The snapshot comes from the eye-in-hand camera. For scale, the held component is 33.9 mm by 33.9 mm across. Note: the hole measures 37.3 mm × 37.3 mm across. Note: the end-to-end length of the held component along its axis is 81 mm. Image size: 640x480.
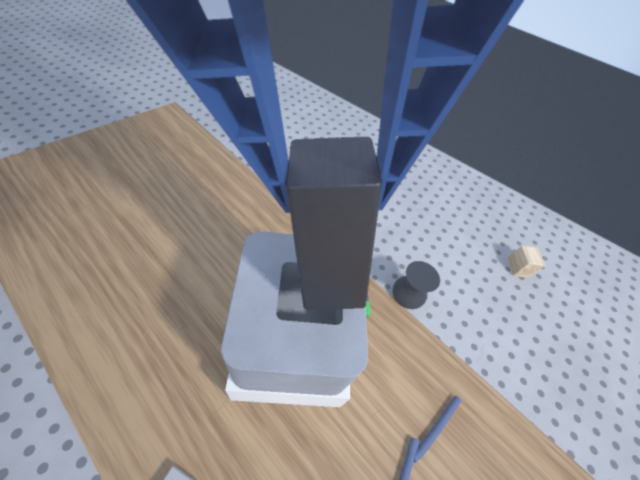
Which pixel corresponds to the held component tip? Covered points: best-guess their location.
(333, 283)
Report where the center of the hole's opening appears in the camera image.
(311, 291)
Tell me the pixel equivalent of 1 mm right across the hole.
1.7
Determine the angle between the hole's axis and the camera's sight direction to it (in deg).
27 degrees
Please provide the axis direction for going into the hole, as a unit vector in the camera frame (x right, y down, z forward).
[-0.13, 0.58, 0.81]
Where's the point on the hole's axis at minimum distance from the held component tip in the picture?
(312, 285)
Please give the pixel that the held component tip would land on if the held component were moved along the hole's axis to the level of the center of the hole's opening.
(331, 289)
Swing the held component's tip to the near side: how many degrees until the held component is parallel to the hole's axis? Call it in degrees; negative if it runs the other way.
-5
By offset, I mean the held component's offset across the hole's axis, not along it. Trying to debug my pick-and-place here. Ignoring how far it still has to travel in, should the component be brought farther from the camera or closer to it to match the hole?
Closer
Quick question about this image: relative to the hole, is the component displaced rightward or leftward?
It's displaced rightward.
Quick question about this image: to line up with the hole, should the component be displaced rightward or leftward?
It should be displaced leftward.
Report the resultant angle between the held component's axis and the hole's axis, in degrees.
13 degrees
